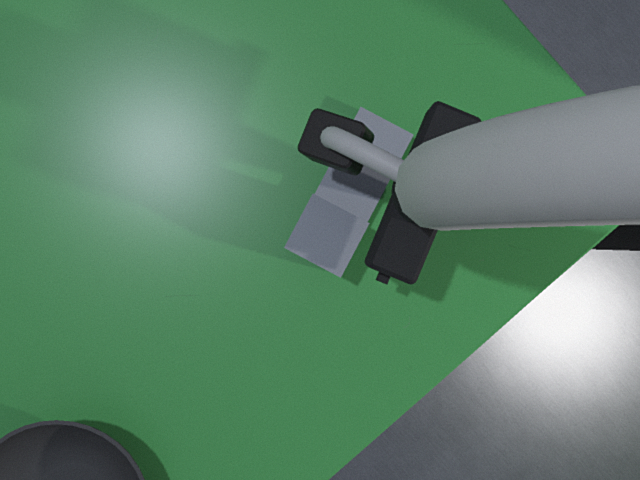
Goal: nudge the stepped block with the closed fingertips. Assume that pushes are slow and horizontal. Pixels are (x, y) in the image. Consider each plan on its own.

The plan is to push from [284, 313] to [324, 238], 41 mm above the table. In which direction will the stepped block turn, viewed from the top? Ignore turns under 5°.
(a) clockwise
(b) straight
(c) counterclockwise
b

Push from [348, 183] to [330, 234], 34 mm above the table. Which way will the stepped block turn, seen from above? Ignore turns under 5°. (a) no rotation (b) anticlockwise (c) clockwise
a

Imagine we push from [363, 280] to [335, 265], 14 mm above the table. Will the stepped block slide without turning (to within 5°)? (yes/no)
no

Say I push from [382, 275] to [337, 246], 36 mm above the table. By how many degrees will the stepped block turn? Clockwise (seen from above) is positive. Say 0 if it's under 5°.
10

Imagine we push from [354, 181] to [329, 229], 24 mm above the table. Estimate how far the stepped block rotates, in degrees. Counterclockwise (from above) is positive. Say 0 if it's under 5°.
0

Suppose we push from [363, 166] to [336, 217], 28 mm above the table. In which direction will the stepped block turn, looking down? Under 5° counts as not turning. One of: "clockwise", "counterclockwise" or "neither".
neither
